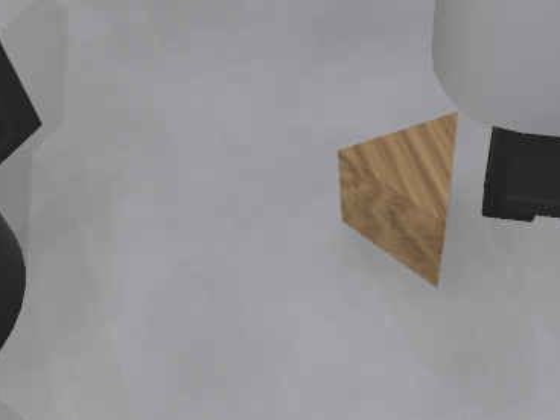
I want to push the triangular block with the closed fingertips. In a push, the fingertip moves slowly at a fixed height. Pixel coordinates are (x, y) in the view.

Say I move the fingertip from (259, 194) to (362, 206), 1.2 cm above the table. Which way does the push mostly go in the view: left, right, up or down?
right

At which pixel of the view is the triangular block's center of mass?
(411, 197)

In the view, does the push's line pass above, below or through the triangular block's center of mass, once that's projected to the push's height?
Through it

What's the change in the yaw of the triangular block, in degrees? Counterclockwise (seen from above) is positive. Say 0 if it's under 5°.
0
